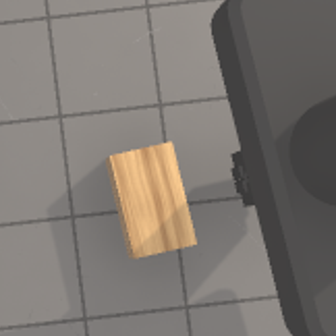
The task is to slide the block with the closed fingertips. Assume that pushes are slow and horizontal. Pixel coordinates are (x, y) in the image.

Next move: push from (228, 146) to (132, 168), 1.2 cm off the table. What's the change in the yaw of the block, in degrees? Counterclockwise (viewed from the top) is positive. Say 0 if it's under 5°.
46
